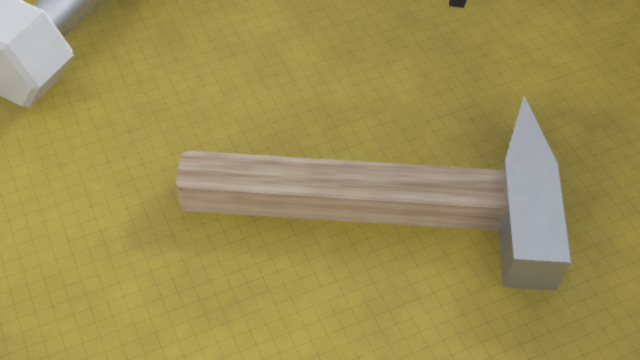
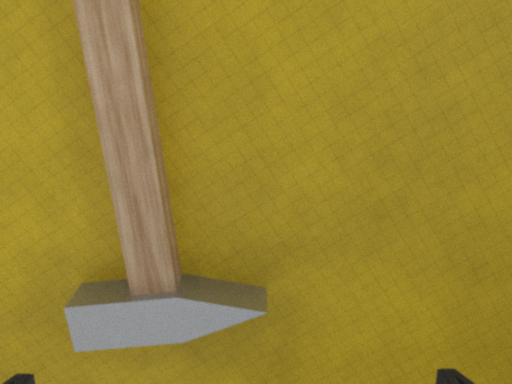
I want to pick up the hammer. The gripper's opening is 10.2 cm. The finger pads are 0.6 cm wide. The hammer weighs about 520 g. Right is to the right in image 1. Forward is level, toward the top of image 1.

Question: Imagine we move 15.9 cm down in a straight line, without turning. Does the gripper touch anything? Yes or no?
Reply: Yes
